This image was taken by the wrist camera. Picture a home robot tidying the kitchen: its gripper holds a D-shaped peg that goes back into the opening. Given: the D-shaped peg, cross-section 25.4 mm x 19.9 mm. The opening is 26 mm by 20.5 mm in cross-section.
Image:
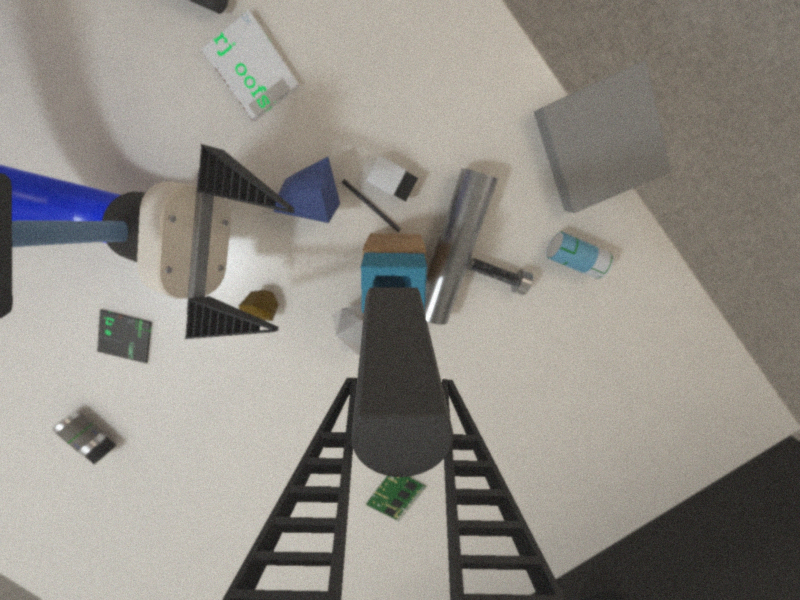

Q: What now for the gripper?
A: Tilt the D-shaped peg's tail end 2° left, pivoting on its tip. Shift the D-shaped peg 1.0 mm left and 26.1 mm farther from the camera. Then guide it straight in.
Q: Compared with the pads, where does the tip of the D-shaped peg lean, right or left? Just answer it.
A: left
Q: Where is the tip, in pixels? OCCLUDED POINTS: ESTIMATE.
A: (393, 301)
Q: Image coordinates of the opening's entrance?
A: (392, 286)
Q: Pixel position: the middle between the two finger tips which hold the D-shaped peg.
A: (399, 382)
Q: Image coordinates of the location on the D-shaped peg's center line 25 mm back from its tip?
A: (395, 326)
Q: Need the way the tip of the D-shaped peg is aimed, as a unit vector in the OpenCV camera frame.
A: [-0.04, -0.38, 0.92]
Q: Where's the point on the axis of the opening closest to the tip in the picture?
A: (389, 352)
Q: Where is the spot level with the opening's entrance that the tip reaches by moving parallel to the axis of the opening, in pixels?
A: (395, 248)
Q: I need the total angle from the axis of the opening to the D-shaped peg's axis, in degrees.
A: 3
